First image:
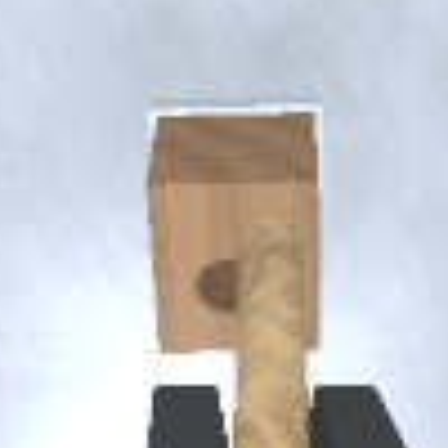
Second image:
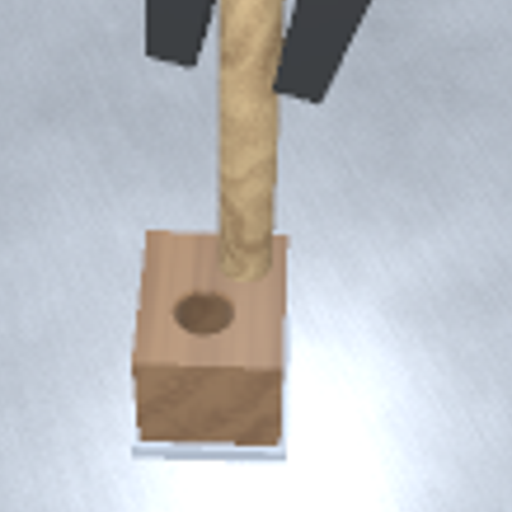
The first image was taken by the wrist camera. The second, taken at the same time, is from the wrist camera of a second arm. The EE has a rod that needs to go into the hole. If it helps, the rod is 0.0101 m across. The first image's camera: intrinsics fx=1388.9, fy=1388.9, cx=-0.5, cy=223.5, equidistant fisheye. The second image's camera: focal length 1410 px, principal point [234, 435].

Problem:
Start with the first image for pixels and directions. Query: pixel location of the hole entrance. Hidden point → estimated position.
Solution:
[228, 289]
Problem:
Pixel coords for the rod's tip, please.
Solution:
[270, 241]
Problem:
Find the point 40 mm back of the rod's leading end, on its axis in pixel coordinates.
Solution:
[271, 398]
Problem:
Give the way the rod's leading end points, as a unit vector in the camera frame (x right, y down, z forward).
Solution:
[0.16, -0.52, 0.84]
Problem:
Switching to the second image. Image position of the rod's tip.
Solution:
[244, 267]
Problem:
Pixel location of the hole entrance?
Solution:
[204, 311]
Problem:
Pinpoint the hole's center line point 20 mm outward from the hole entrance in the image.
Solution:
[201, 235]
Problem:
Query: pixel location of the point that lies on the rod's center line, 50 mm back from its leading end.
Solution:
[250, 53]
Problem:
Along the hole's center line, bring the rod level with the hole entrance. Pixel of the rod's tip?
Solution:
[244, 272]
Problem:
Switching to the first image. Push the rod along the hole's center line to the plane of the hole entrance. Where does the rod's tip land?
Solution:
[270, 236]
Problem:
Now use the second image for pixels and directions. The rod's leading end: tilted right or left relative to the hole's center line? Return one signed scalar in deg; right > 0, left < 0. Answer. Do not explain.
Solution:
-1
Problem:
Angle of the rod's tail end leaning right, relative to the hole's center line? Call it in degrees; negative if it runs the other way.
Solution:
1
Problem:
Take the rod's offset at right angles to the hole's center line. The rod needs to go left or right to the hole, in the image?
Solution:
Left
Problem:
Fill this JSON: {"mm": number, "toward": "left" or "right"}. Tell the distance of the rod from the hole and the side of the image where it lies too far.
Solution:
{"mm": 7.7, "toward": "right"}
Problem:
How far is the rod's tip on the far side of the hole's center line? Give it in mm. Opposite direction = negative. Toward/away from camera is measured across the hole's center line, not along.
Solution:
9.6
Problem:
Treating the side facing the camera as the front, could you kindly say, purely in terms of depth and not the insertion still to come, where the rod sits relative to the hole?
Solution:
Behind it
